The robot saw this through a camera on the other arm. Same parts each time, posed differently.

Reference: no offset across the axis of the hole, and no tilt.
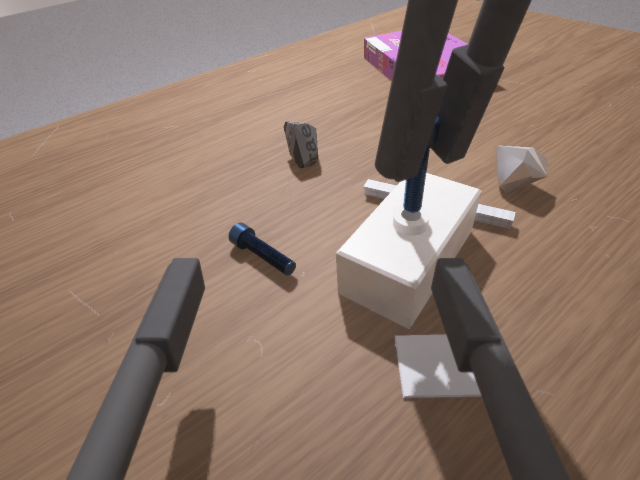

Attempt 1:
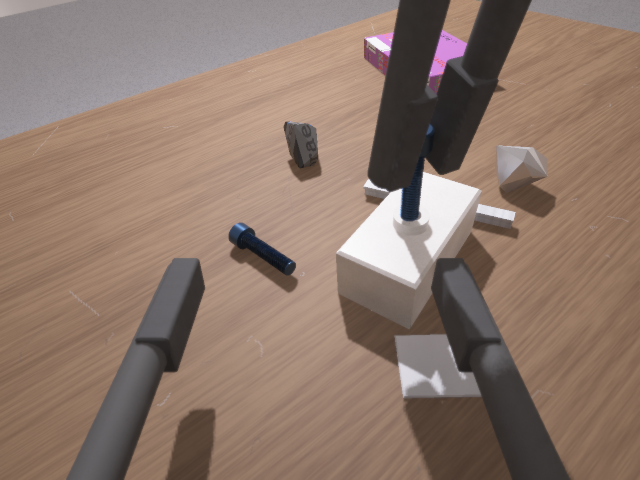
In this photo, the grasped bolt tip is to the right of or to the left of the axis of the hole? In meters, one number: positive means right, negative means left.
-0.0009
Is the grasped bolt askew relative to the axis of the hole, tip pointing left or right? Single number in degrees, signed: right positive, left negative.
1
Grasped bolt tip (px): [409, 215]
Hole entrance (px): [411, 214]
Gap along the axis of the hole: 0.0023 m

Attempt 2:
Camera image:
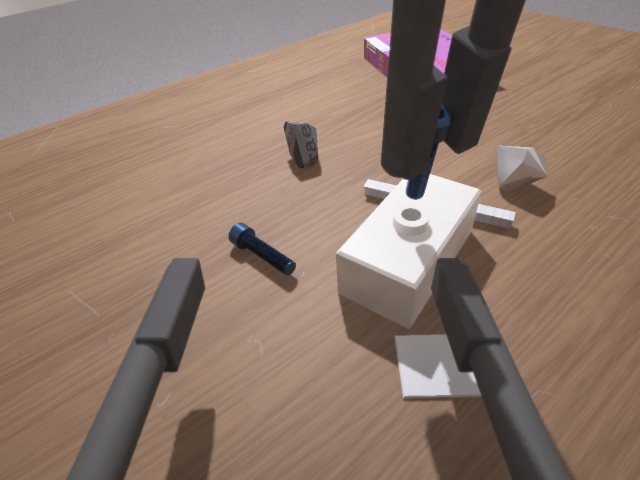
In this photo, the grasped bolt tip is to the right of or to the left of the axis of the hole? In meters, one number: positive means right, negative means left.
0.0003
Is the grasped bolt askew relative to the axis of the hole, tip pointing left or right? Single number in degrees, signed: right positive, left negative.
-5
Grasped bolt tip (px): [414, 192]
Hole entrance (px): [411, 214]
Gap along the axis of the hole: 0.0119 m

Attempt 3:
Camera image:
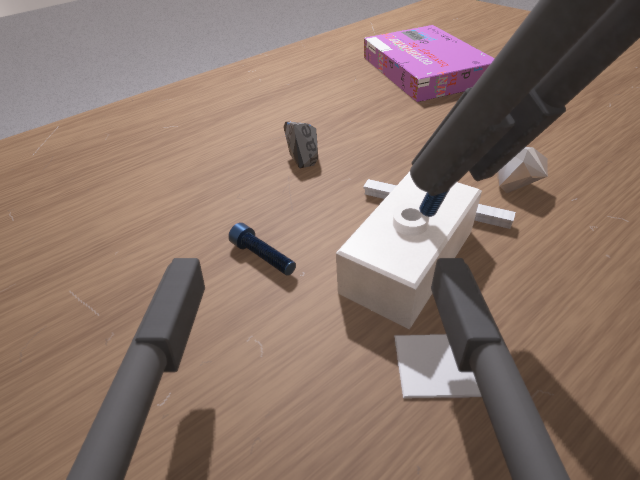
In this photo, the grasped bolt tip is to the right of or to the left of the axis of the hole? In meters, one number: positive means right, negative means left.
0.0066
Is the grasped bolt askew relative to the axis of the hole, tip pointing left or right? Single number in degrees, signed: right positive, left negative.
-13
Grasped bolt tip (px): [427, 210]
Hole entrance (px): [411, 214]
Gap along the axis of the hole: 0.0011 m

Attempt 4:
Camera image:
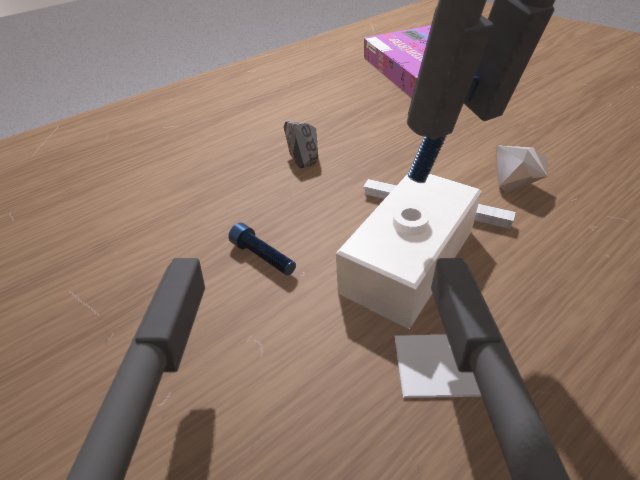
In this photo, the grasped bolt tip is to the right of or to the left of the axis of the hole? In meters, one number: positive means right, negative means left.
0.0003
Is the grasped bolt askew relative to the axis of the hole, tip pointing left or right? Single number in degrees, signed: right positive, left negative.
-16
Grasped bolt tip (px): [416, 179]
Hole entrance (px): [411, 214]
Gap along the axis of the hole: 0.0202 m

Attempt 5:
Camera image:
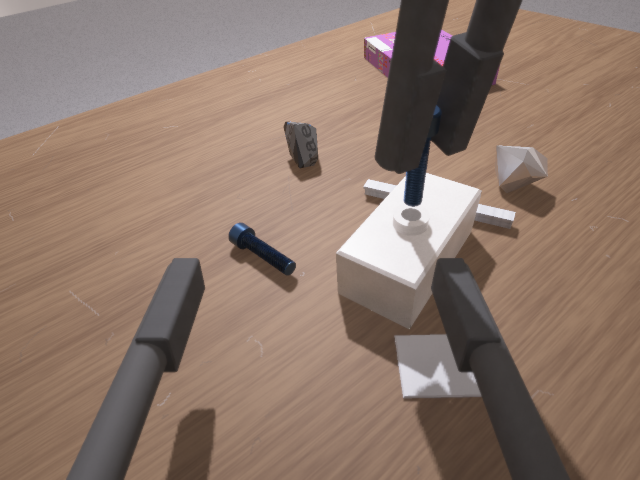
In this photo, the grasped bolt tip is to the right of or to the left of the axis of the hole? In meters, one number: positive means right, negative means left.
-0.0001
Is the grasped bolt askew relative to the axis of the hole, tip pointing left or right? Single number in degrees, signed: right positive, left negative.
0
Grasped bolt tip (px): [412, 201]
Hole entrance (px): [411, 214]
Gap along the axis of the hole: 0.0074 m

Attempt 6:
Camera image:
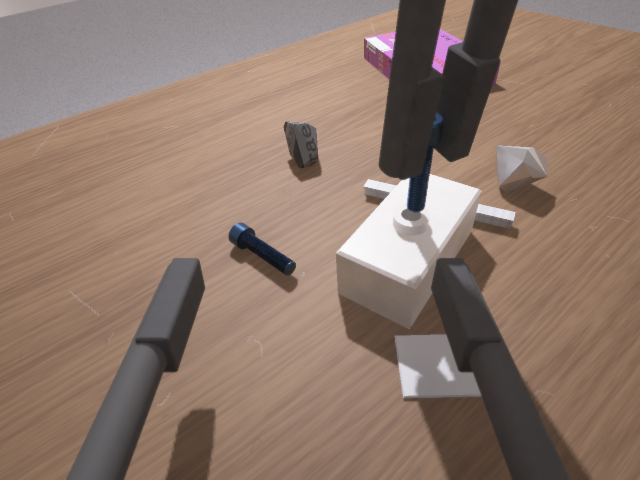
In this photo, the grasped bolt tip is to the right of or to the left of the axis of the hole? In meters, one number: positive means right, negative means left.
0.0014
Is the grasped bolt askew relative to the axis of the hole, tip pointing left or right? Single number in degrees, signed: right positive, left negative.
0
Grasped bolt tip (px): [415, 207]
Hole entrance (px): [411, 214]
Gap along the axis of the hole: 0.0035 m

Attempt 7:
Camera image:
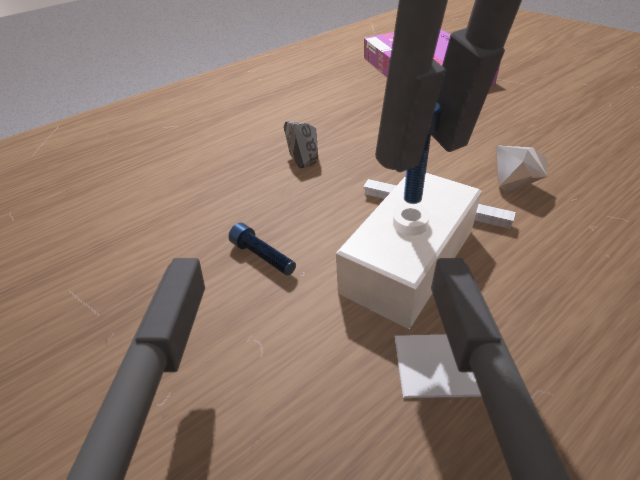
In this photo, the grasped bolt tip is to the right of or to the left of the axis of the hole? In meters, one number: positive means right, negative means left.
-0.0002
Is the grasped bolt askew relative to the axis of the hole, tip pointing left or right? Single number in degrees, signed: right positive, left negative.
0
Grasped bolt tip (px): [412, 198]
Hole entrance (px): [411, 214]
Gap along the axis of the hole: 0.0087 m
